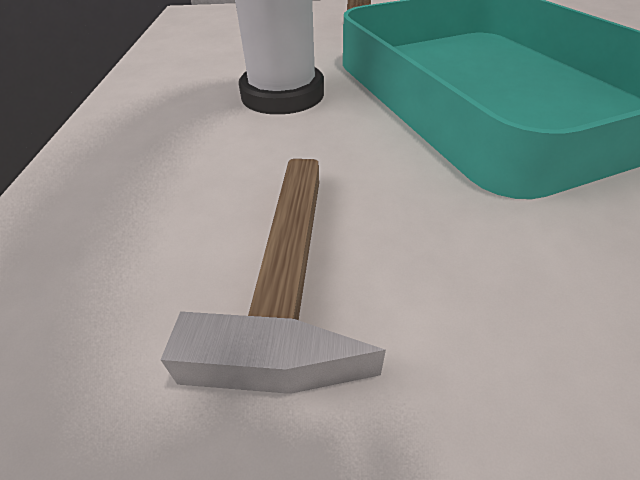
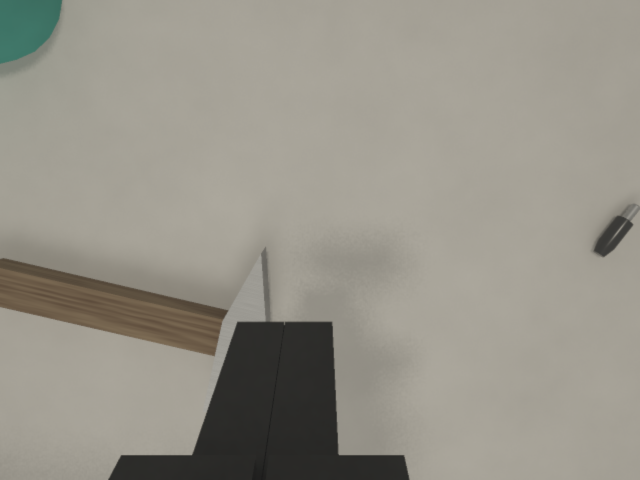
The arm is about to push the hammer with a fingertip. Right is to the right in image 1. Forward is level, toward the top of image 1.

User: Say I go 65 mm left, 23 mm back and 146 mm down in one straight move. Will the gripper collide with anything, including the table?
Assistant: No
